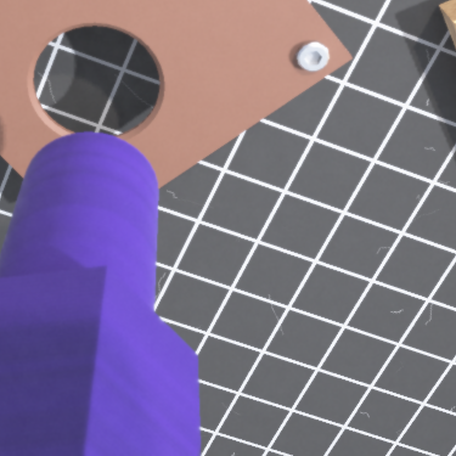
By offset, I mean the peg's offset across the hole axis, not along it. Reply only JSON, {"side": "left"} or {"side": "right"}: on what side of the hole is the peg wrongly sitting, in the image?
{"side": "right"}
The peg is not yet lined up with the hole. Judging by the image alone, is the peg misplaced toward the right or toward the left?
Toward the right
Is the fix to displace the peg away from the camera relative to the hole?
No
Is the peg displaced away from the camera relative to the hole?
Yes
